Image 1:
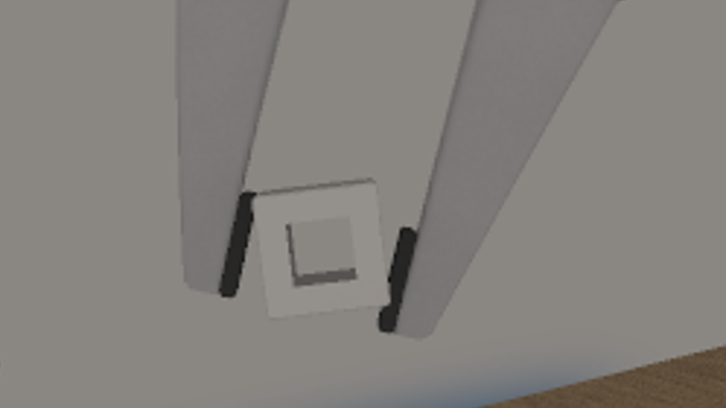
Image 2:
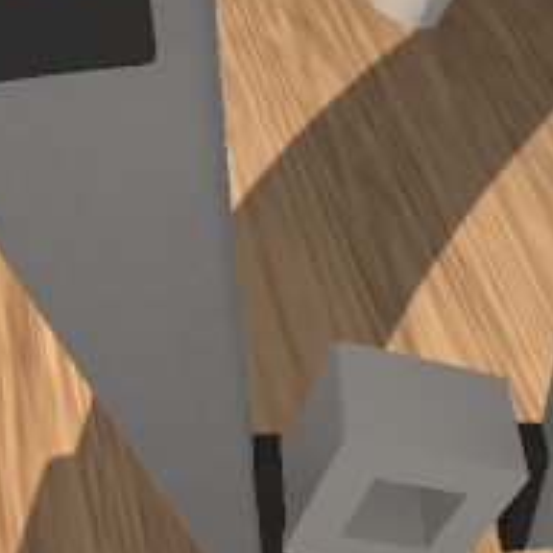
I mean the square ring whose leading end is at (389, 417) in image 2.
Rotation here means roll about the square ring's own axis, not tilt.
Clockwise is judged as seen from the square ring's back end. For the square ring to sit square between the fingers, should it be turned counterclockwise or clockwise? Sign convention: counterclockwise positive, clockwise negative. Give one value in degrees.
20

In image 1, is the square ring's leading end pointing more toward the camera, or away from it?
Toward

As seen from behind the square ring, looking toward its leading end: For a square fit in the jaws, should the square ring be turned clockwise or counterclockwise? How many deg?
Counterclockwise, 20°
